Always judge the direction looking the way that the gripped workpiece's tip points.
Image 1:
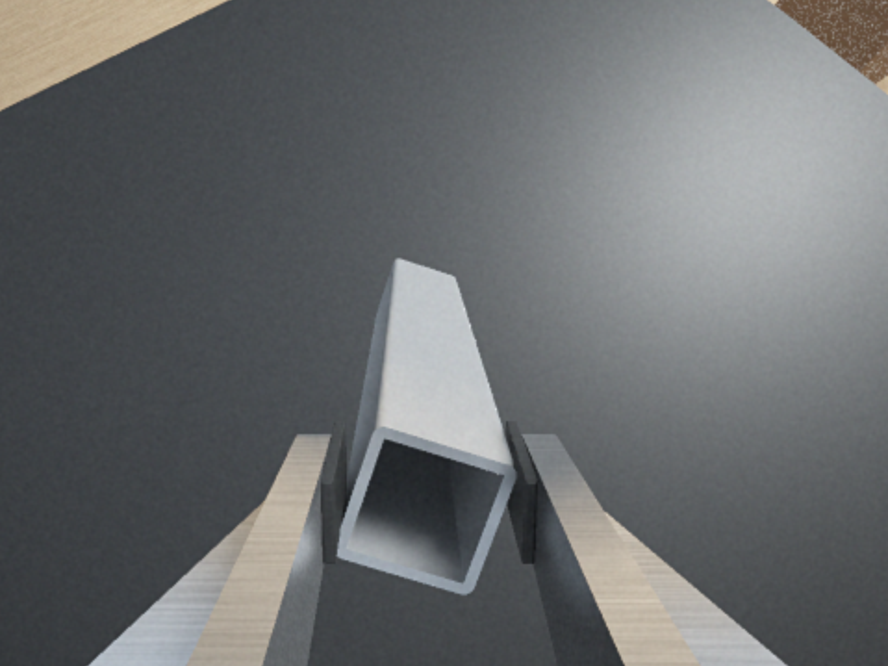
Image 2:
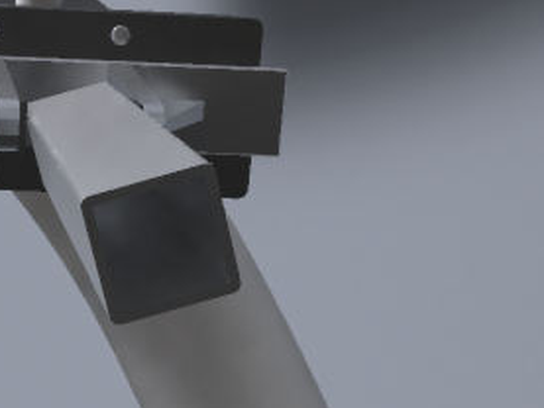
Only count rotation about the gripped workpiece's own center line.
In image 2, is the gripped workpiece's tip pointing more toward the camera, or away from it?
toward
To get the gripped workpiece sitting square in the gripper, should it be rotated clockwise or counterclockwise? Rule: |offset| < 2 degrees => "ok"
counterclockwise
